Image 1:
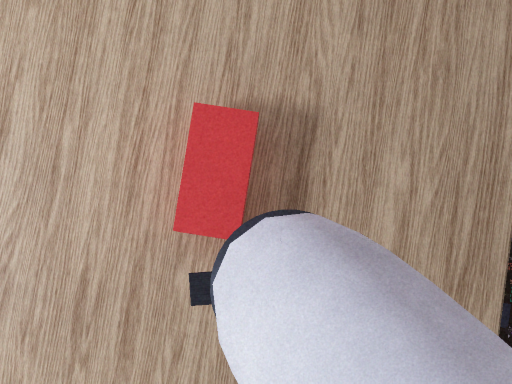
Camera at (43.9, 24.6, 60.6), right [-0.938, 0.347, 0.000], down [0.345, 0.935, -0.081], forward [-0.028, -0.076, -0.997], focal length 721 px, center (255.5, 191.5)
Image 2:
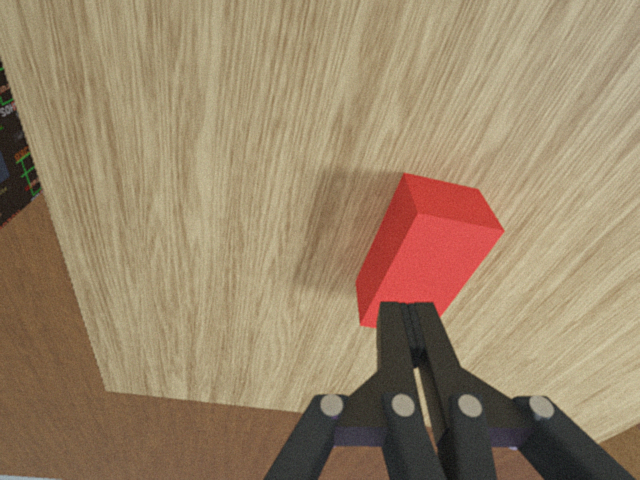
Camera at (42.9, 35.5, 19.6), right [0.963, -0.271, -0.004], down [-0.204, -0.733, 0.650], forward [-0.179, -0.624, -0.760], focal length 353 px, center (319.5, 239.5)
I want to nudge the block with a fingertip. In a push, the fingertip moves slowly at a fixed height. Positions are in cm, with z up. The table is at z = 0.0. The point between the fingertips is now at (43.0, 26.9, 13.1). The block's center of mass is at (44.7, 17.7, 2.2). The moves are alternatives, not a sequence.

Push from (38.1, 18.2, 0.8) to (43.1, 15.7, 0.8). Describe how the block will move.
It slides, and turns counterclockwise by about 45° (seen from above).

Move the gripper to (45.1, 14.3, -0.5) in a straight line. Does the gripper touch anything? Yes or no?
Yes

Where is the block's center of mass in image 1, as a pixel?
(217, 173)

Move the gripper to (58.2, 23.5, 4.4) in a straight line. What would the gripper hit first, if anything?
Nothing

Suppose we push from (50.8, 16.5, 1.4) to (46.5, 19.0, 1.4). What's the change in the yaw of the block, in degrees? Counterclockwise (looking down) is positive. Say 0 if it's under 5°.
35

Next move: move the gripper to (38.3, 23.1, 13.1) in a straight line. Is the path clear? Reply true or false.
true

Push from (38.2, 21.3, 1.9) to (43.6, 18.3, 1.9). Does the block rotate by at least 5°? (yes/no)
no

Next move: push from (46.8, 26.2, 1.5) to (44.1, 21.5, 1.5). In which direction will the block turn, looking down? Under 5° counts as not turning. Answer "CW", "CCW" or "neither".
CCW

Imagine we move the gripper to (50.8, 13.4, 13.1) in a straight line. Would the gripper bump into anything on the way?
No.
